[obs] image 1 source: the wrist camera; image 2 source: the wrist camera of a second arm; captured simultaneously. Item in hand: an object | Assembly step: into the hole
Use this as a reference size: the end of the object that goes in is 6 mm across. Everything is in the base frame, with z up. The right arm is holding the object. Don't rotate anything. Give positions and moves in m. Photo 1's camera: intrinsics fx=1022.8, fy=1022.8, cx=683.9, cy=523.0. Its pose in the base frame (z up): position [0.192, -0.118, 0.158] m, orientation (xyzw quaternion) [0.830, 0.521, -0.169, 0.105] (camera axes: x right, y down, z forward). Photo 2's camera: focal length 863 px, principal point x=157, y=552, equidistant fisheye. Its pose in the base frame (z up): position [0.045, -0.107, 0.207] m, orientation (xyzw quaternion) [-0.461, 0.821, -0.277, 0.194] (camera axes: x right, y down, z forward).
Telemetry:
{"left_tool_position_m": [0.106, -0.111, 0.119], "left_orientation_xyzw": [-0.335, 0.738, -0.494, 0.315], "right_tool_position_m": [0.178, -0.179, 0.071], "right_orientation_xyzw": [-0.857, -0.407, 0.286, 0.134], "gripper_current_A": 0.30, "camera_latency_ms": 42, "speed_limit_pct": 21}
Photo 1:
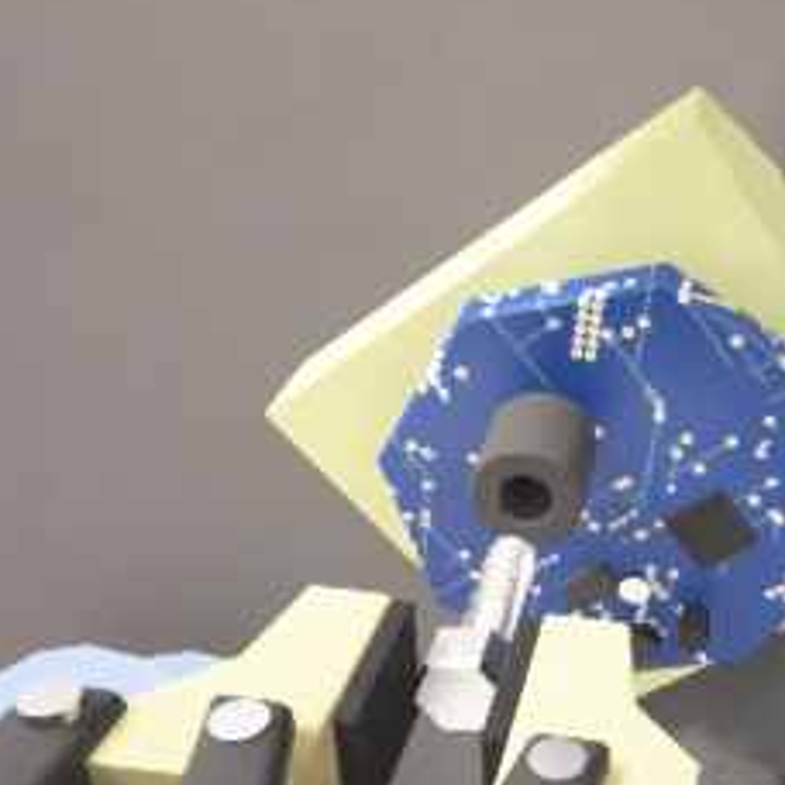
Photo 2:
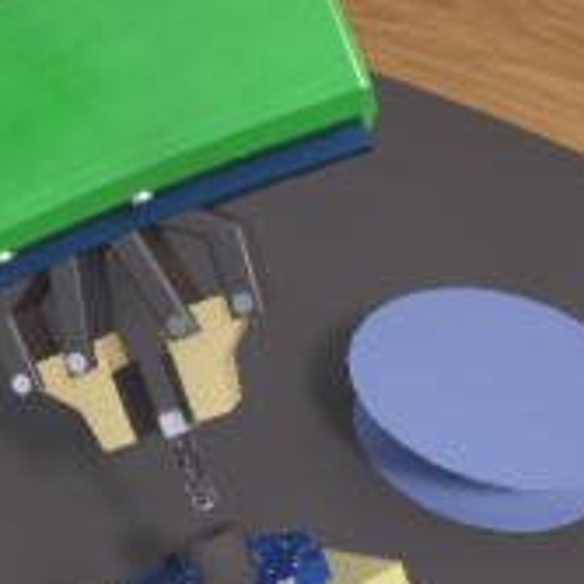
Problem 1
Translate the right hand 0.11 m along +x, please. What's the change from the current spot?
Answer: [0.110, 0.000, 0.000]
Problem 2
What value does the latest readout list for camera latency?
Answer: 42 ms
